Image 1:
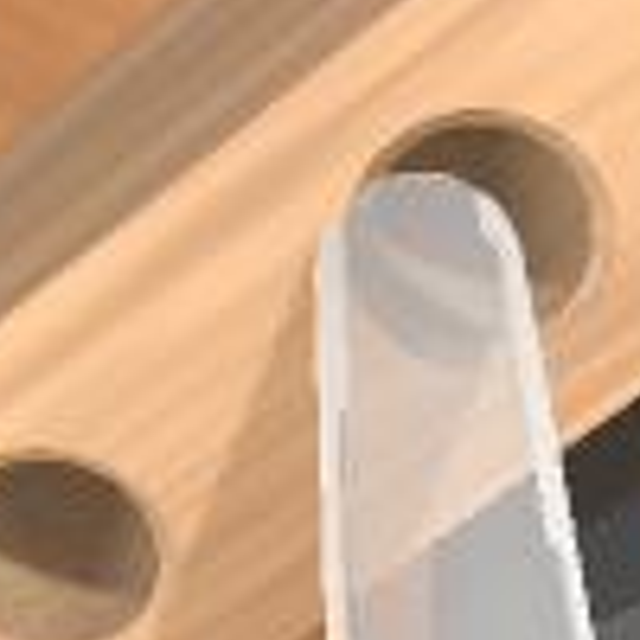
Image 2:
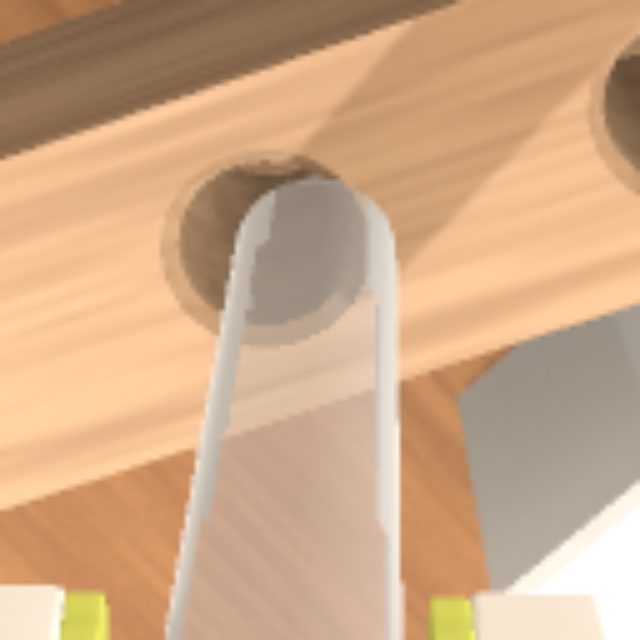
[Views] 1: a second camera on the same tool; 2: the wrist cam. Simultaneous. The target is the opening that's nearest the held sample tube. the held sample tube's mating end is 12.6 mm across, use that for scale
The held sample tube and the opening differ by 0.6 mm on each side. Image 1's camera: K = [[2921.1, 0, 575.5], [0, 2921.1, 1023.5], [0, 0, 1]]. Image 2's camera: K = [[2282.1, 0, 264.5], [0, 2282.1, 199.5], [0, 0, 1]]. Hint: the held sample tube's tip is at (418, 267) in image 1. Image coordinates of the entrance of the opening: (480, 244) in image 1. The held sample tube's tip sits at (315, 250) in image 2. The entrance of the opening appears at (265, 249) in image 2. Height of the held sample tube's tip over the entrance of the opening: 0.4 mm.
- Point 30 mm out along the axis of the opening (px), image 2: (261, 403)
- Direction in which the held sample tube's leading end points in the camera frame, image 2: [0.05, -0.32, 0.95]
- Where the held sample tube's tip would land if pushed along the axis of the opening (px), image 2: (315, 248)
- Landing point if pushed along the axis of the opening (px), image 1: (418, 265)
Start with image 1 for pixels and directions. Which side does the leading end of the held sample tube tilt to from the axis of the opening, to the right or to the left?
Left
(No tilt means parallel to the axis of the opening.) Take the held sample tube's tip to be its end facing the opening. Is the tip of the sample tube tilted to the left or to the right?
The tip is tilted to the left.
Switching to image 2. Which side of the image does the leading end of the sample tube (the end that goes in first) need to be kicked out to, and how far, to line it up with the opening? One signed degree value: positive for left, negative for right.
2°
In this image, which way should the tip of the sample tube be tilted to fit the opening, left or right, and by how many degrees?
Left, 2 degrees
